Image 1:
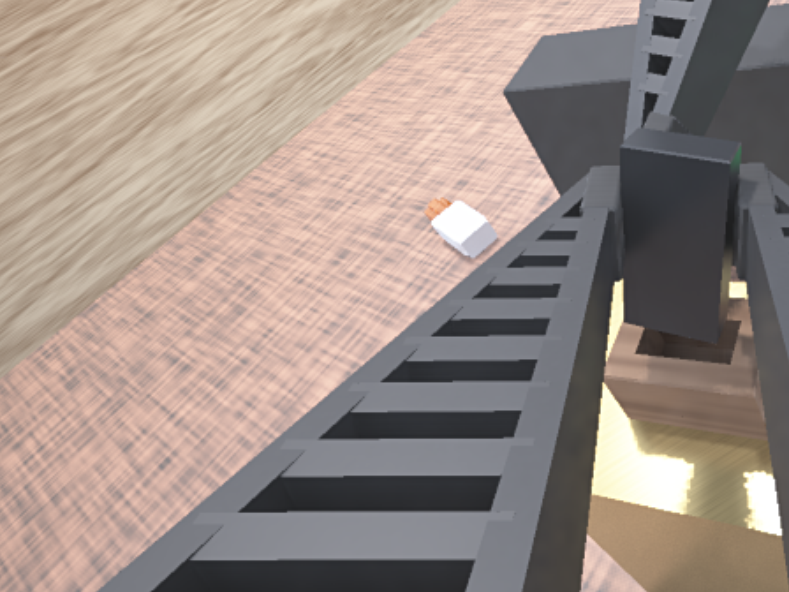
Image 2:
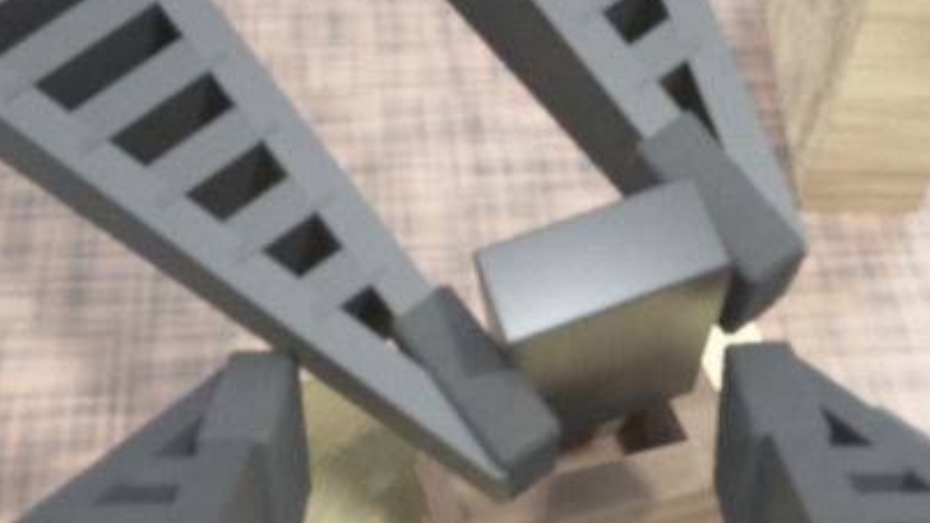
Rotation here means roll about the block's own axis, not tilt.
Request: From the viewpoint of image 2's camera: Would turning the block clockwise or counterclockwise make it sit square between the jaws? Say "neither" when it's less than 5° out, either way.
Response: counterclockwise
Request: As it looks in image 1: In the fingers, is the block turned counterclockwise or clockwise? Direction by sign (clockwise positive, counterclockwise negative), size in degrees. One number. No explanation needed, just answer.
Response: +18
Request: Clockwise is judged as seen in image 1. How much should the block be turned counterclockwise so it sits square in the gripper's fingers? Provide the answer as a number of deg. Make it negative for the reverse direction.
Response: +18
